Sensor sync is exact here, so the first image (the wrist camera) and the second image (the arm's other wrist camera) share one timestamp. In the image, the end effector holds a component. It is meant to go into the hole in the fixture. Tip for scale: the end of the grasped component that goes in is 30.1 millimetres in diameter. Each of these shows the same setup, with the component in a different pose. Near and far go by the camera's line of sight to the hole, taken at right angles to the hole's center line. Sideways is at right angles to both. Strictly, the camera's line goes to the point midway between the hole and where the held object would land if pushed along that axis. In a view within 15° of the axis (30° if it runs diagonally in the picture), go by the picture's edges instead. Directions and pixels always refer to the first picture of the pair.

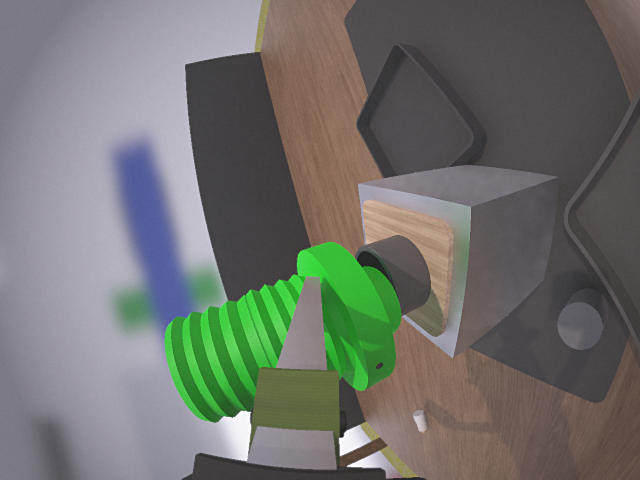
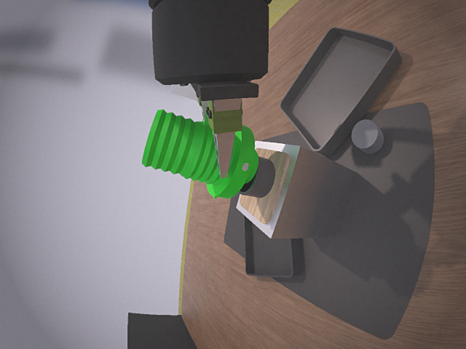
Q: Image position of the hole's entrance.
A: (373, 284)

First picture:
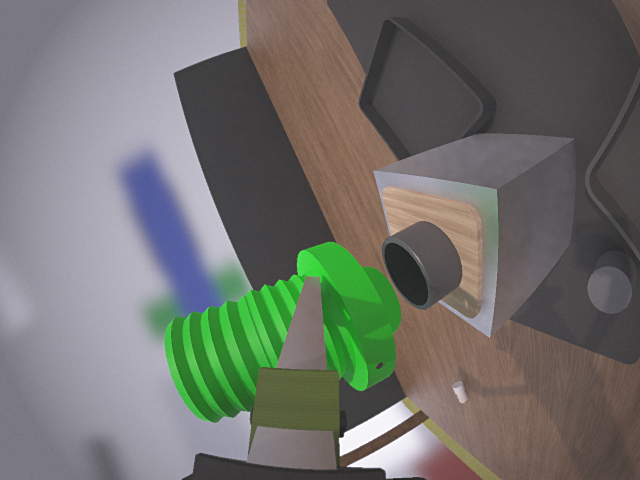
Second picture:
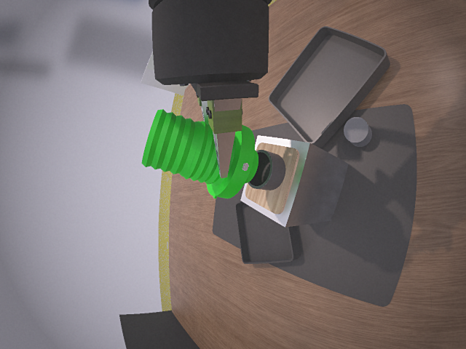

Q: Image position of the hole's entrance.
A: (404, 275)

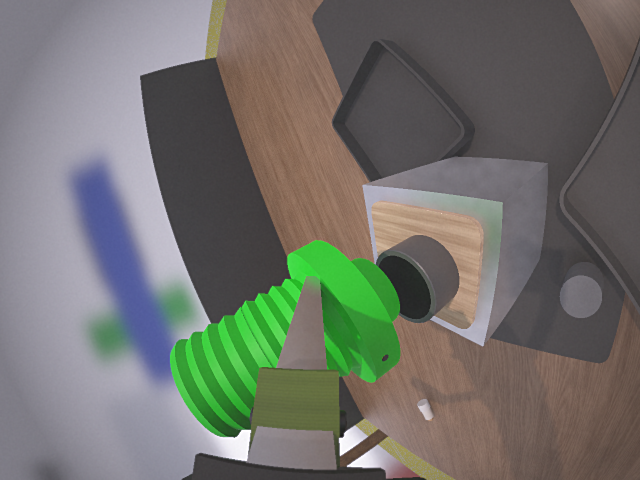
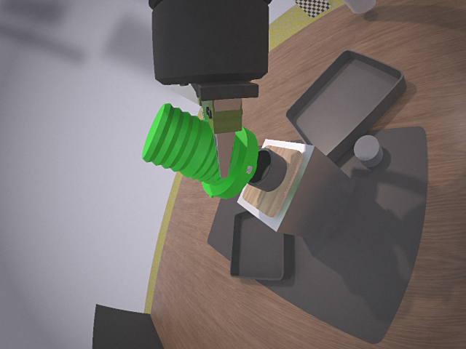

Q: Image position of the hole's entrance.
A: (402, 288)

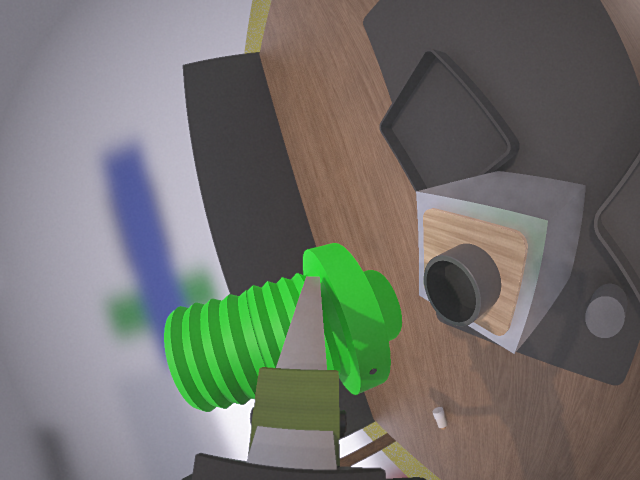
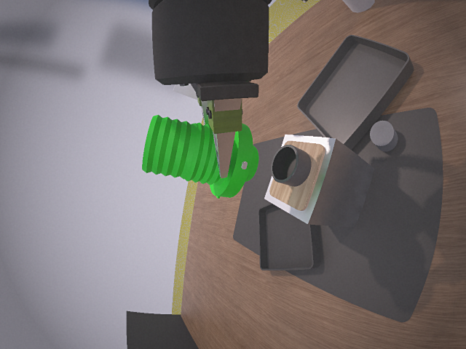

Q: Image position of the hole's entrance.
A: (449, 292)
